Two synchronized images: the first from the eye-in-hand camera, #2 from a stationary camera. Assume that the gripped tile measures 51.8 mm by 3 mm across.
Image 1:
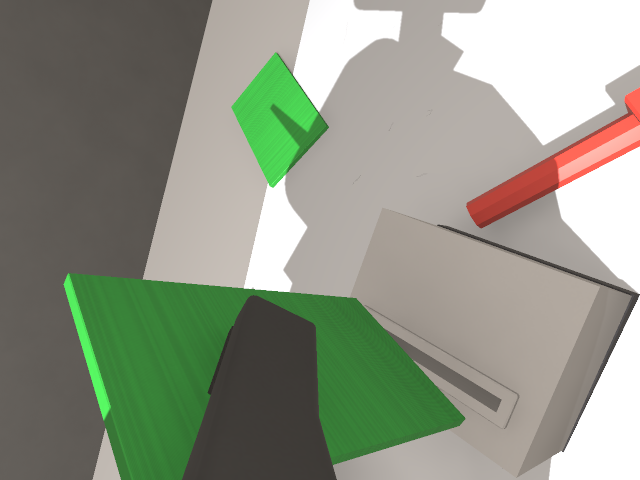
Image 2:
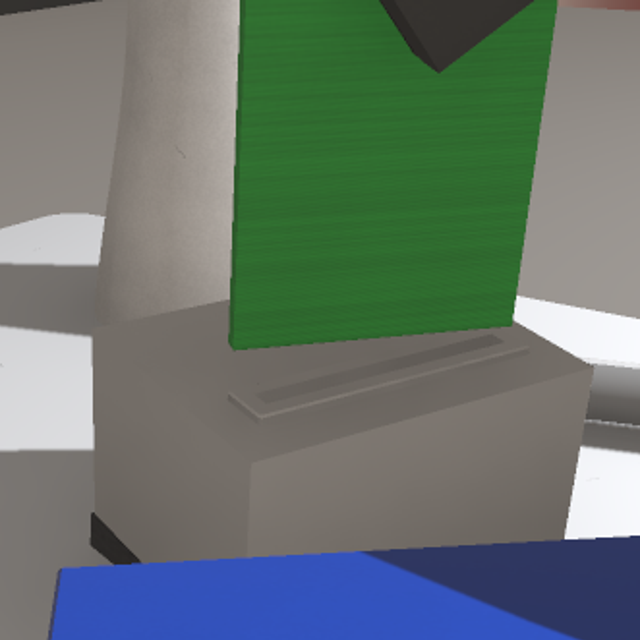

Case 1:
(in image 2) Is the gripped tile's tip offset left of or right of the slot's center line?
Left
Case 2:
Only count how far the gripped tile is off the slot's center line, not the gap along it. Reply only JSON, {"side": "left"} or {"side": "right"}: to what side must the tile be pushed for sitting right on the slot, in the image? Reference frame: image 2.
{"side": "right"}
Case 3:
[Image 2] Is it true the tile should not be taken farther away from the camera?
No
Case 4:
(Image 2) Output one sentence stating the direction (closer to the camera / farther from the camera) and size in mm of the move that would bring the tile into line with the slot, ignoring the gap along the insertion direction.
Move it 2 mm farther from the camera.
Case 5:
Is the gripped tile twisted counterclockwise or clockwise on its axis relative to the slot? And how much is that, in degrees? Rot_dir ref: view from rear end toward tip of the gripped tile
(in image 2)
Clockwise, 15.8°
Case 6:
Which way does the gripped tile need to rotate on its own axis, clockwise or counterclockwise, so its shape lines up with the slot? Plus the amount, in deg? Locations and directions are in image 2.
Counterclockwise, 15.8°
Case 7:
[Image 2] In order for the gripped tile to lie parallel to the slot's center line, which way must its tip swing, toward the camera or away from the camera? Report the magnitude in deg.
0.0°
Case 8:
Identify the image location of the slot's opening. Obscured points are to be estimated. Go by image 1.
(422, 358)
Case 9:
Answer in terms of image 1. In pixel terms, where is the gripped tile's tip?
(402, 354)
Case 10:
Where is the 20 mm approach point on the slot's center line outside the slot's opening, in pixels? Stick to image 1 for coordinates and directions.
(386, 361)
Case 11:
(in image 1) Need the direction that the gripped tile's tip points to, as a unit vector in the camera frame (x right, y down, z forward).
[0.69, 0.15, 0.71]
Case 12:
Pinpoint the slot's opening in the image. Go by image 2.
(385, 366)
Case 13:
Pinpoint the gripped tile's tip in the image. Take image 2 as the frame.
(373, 335)
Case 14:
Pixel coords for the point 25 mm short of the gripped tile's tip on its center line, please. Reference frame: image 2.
(386, 198)
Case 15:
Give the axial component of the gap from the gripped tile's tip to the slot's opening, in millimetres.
7 mm
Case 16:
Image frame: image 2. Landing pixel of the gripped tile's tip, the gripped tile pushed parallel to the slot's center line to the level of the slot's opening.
(370, 370)
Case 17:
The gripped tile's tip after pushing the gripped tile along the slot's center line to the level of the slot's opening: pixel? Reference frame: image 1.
(414, 354)
